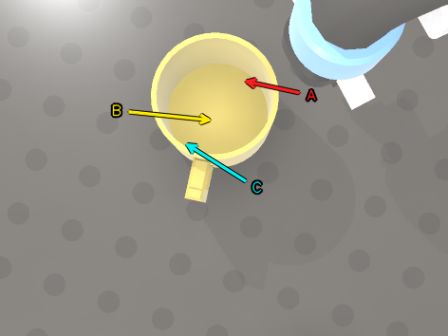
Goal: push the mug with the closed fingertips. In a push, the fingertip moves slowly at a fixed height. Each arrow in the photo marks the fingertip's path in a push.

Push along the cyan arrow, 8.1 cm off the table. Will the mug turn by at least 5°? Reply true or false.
true
